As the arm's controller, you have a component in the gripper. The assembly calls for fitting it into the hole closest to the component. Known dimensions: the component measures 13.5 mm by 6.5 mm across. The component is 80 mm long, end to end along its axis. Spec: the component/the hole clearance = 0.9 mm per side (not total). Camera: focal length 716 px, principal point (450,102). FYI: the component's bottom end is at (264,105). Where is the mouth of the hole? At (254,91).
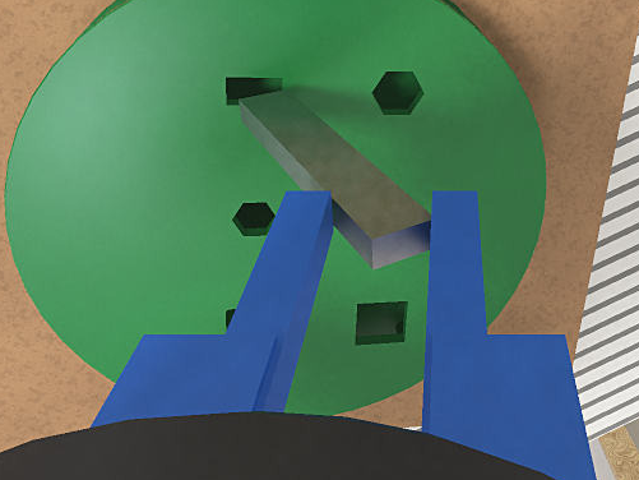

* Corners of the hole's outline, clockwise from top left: (225,77), (282,78), (282,105), (226,105)
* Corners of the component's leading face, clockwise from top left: (238,99), (287,89), (289,111), (241,121)
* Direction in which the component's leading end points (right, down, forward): [-0.53, -0.32, 0.79]
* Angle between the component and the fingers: 32°
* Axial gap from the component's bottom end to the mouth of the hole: 0.85 cm
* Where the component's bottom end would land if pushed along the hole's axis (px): (265,94)
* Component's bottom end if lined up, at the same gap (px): (253,102)
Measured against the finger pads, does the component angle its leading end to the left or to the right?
Left
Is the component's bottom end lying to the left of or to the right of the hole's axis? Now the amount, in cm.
0.31 cm right
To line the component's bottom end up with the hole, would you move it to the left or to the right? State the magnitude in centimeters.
0.31 cm left
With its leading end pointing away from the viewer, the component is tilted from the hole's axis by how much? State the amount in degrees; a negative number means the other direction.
4
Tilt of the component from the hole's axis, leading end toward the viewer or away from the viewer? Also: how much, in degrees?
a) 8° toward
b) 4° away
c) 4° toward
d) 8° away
b
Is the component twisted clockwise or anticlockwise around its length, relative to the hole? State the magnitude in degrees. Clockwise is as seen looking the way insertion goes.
6° anticlockwise
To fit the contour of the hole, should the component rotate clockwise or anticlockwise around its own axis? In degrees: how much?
6° clockwise
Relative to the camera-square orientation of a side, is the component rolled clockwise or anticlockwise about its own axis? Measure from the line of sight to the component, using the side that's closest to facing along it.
Clockwise
